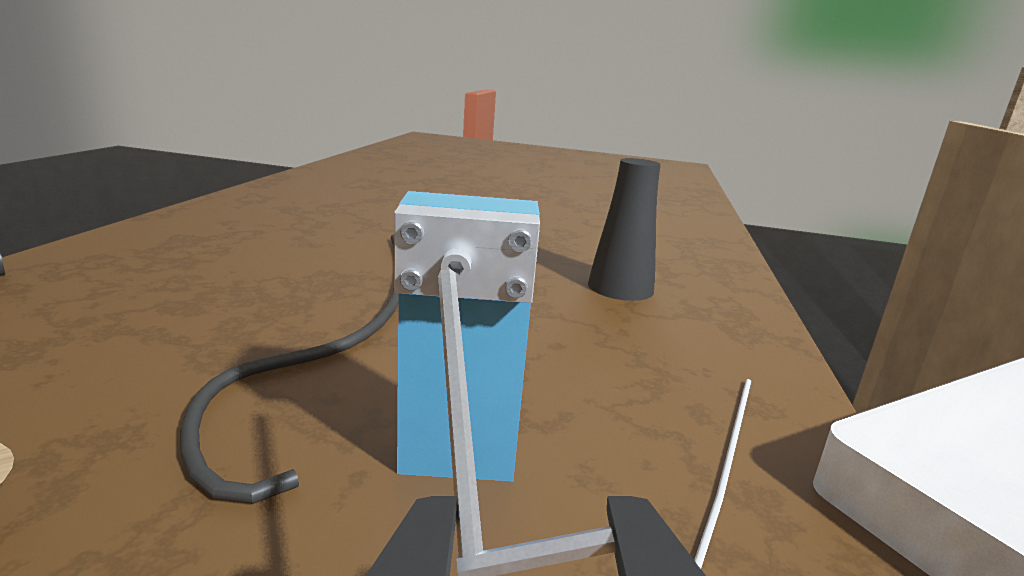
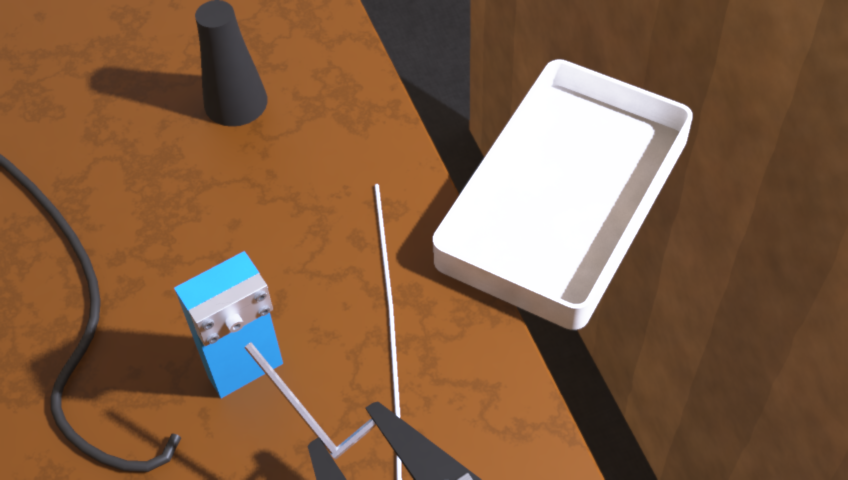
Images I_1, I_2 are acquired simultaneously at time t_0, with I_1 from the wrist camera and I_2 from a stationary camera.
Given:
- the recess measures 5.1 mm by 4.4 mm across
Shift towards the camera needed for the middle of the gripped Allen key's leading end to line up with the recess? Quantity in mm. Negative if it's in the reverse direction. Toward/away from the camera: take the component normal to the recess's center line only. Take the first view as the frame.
-3.7
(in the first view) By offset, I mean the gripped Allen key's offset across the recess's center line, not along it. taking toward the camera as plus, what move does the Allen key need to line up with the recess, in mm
-3.7 mm
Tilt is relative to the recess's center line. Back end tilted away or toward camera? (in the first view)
away
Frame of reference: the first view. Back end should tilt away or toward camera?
toward
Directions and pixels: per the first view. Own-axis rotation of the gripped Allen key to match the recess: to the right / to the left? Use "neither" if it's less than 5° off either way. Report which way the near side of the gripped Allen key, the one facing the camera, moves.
Right
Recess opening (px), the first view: x=455, y=268
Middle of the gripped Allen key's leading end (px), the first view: x=446, y=273
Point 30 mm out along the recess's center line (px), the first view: x=444, y=309
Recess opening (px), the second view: x=237, y=326
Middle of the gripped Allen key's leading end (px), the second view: x=247, y=344
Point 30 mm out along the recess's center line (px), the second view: x=262, y=366
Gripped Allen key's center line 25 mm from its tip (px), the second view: x=276, y=380
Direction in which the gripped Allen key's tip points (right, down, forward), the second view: [-0.64, -0.77, 0.05]
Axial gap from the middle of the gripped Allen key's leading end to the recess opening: 15.8 mm
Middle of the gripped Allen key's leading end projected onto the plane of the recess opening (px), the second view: x=234, y=324
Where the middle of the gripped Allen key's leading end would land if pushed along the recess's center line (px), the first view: x=452, y=254
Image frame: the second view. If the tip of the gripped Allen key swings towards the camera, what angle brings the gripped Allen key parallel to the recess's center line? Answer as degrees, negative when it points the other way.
-26
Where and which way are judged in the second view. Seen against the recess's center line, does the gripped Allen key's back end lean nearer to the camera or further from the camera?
Further
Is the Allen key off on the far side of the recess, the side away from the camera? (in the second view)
No
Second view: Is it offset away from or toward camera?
Toward
